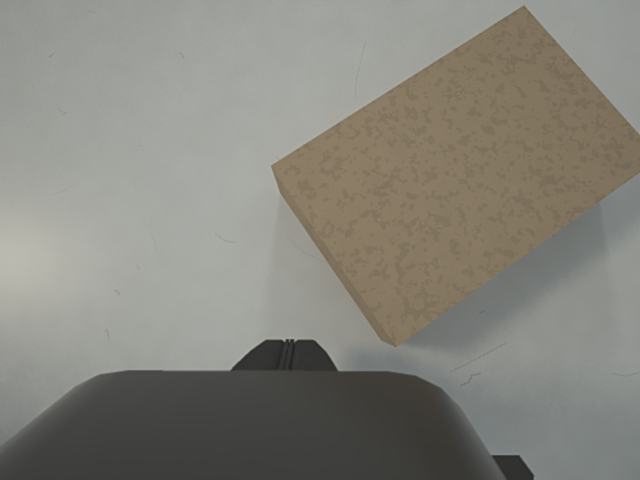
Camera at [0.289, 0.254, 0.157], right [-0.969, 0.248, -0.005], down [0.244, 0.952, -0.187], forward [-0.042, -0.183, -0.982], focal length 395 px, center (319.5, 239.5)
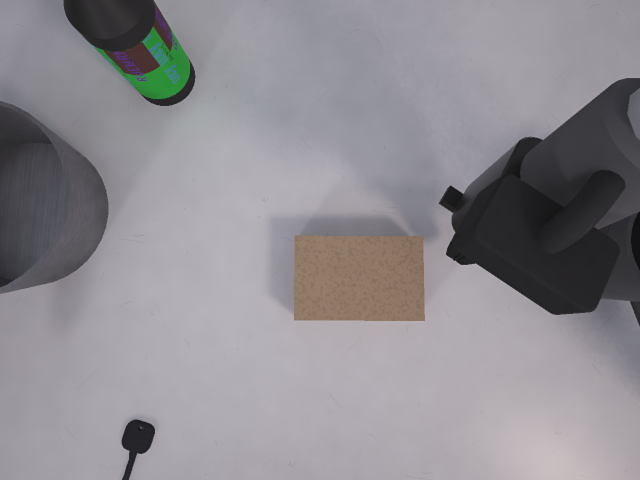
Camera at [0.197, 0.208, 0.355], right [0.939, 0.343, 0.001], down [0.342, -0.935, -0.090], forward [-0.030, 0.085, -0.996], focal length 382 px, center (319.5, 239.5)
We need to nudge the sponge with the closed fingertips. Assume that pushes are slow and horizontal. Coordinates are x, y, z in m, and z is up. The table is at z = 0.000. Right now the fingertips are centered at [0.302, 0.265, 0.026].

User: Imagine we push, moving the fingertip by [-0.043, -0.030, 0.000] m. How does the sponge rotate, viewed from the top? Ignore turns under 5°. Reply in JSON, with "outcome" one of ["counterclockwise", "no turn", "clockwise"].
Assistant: {"outcome": "no turn"}

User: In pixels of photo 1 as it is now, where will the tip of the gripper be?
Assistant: [394, 240]
